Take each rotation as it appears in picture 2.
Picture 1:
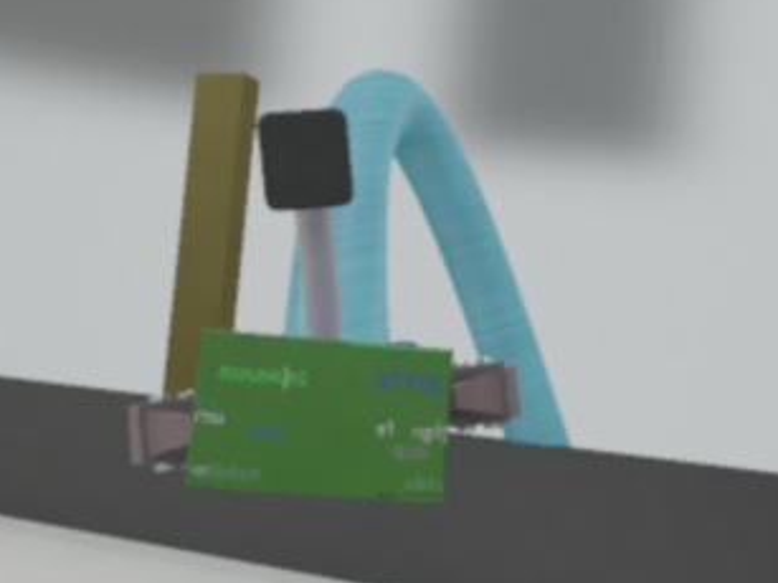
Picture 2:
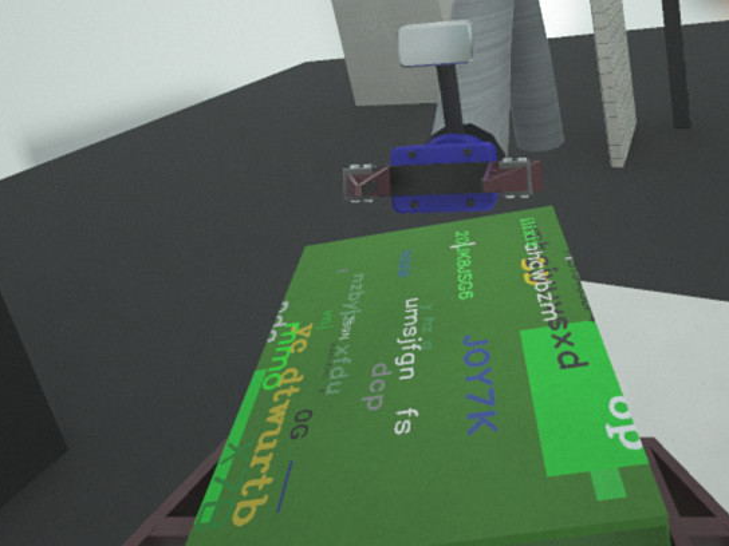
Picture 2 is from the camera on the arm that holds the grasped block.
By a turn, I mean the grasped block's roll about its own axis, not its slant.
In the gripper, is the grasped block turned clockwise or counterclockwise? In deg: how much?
11° counterclockwise

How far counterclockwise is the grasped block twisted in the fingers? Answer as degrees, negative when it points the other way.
11
